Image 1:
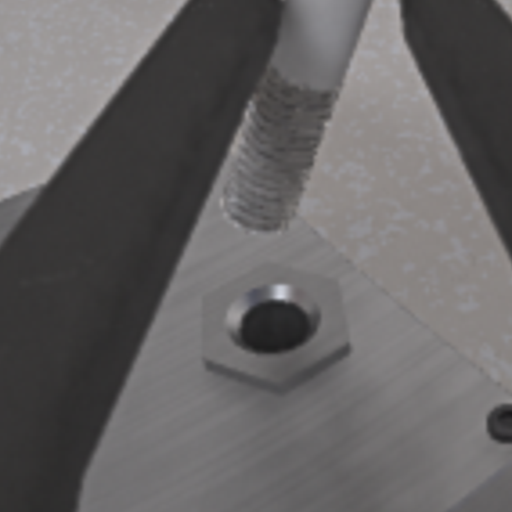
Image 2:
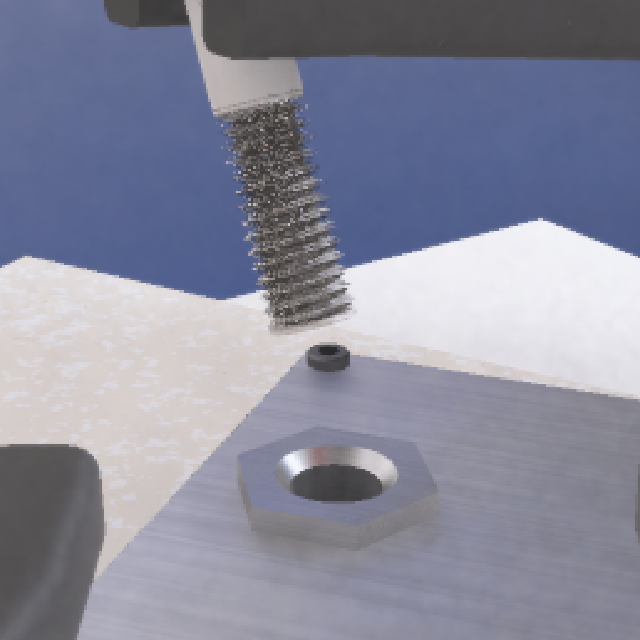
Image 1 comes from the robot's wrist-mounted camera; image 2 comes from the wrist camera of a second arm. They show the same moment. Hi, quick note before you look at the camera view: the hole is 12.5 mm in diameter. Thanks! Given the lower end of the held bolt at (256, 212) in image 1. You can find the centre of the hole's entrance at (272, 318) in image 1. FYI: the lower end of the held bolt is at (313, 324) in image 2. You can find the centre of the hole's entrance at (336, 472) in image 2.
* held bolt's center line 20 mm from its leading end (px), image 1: (289, 114)
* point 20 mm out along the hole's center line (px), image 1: (256, 241)
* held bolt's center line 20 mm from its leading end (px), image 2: (275, 171)
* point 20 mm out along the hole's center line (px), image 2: (339, 336)
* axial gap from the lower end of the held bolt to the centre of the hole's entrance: 22.6 mm
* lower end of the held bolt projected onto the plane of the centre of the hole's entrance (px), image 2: (311, 480)
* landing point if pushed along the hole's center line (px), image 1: (273, 301)
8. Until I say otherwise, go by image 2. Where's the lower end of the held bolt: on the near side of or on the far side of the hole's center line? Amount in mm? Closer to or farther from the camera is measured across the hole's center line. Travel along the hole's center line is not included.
2.3 mm to the near side
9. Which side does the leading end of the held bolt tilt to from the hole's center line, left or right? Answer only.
right
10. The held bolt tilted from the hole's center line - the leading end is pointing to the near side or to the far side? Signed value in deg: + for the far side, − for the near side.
-16
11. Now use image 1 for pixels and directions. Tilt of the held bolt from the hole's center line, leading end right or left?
left
